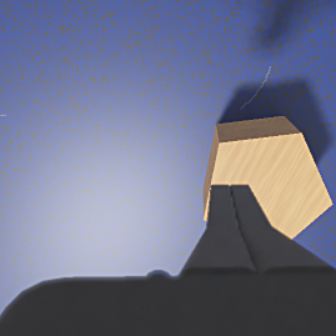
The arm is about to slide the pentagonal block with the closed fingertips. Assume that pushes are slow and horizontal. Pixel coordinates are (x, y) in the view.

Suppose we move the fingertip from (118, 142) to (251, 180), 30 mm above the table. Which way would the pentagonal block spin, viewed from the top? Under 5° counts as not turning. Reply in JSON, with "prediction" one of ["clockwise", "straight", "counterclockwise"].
{"prediction": "straight"}

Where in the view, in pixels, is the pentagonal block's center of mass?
(259, 177)
